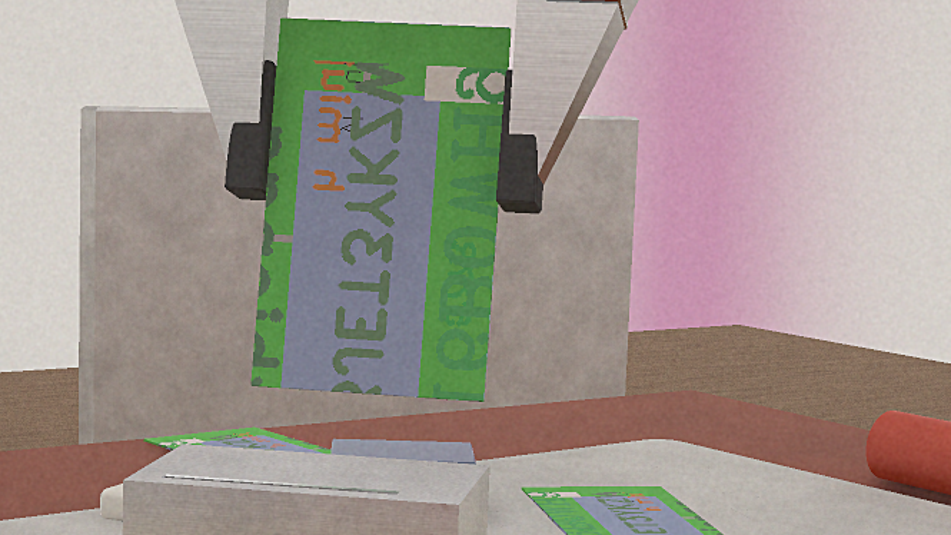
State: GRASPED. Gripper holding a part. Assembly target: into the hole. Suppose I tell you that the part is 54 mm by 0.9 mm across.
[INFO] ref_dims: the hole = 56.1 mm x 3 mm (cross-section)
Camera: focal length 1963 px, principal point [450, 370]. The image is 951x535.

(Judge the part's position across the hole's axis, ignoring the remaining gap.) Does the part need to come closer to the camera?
No.

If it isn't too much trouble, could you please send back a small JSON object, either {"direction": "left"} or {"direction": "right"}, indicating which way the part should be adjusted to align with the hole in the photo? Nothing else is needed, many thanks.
{"direction": "left"}

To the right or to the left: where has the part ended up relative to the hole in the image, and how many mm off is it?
To the right, 19.5 mm

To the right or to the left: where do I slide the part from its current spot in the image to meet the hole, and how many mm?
To the left, 19.5 mm

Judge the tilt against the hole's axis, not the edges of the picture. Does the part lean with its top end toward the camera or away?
away

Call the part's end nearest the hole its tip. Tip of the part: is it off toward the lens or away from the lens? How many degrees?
Toward the lens, 12°

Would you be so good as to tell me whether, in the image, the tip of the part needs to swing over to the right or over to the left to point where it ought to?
It needs to swing 3° over to the right.

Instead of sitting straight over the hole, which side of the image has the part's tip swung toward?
Left

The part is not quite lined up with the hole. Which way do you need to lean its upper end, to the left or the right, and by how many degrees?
To the left, 3°
